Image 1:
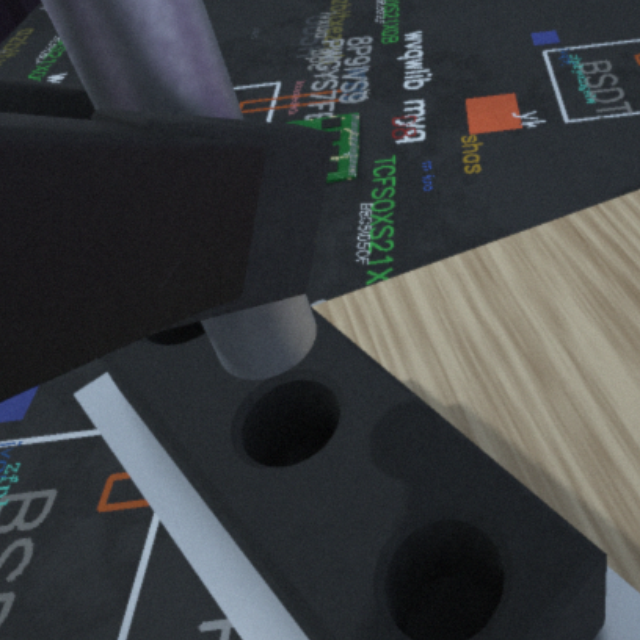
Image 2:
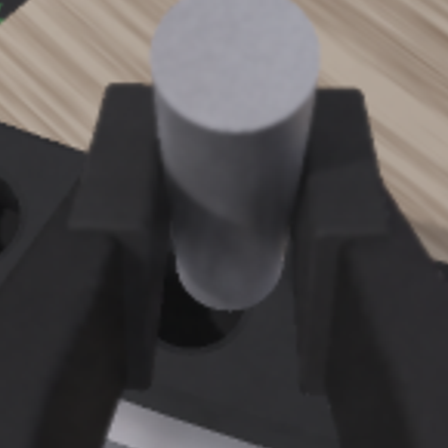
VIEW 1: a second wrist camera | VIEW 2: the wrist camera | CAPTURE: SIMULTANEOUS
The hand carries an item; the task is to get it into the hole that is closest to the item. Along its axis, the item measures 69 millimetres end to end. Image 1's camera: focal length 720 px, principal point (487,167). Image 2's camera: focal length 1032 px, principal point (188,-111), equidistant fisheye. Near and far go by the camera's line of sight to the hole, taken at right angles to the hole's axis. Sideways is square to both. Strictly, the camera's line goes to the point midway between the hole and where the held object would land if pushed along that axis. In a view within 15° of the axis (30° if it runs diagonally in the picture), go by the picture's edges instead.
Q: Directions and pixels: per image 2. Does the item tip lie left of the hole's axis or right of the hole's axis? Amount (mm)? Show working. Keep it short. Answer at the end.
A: Bottom at (229,260), hole at (190,294)
Gap along the axis ≈ 29.8 mm
Pushed straight in, it lands at (228,306)
Its miss has a component of 37.1 px right
Scale that way ≈ 5.51 px/mm
Offset = 37.1 / 5.51 = 6.7 mm
Answer: 6.7 mm right

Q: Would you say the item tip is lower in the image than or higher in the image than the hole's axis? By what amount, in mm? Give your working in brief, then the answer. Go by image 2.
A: Bottom at (229,260), hole at (190,294)
Gap along the axis ≈ 29.8 mm
Pushed straight in, it lands at (228,306)
Its miss has a component of 12.6 px down in the image
Scale that way ≈ 5.16 px/mm
Offset = 12.6 / 5.16 = 2.4 mm
Answer: 2.4 mm lower

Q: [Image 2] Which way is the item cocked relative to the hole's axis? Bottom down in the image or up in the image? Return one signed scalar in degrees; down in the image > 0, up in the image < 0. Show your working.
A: Bottom at (229,260)
50 mm back along its center line: (233,133)
If it were straight, that would be at (233,133)
The difference has a component of 0.0 px up in the image
At about 8.05 px/mm, that's 0.0 / 8.05 = 0.0 mm
Its back end leans asin(0.0 / 50) = 0° that way
Answer: 0
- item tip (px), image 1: (268,339)
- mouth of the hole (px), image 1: (289,416)
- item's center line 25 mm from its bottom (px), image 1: (223,232)
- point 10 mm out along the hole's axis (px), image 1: (276,386)
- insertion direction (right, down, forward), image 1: [0.09, 0.79, 0.61]
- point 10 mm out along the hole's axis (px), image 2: (189,280)
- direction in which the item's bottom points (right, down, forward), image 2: [0.03, 0.61, 0.79]
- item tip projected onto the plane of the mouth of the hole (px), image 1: (309,437)
